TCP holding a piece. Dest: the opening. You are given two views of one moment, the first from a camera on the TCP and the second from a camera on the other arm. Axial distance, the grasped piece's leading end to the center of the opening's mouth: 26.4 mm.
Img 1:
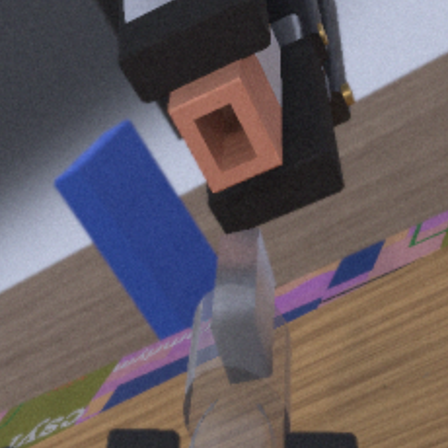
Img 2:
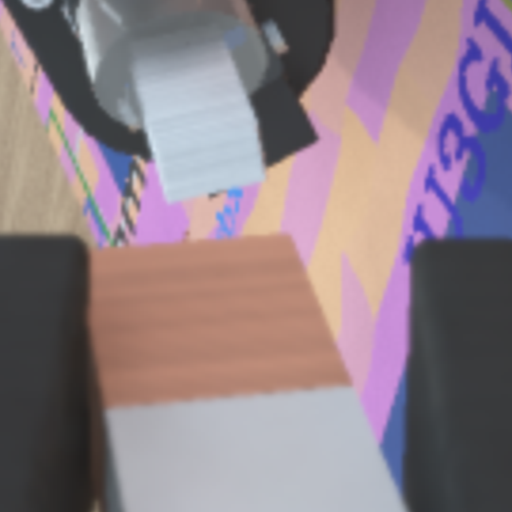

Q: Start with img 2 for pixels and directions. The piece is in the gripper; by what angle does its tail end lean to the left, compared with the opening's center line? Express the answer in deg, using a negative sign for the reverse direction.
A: 0

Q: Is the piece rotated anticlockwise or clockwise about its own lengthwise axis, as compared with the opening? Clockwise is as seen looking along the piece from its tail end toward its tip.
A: Clockwise

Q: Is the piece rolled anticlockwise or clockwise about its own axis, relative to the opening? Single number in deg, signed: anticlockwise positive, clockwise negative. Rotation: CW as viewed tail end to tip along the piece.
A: -10

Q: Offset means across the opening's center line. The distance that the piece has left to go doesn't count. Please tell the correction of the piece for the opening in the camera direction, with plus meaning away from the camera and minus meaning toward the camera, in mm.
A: -3.0 mm

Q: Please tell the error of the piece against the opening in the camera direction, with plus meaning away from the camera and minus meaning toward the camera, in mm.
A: +3.0 mm
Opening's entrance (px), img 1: (225, 138)
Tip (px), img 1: (248, 257)
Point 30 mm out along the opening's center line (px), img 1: (219, 237)
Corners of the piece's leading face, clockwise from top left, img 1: (221, 235), (258, 227), (274, 278), (238, 286)
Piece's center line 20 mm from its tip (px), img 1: (242, 340)
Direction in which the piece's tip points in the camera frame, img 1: [0.06, -0.68, 0.73]
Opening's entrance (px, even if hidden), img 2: (183, 312)
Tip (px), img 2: (212, 165)
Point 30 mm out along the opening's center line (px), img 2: (135, 139)
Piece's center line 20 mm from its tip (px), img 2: (180, 70)
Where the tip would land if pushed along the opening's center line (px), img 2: (268, 320)
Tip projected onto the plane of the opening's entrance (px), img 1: (250, 169)
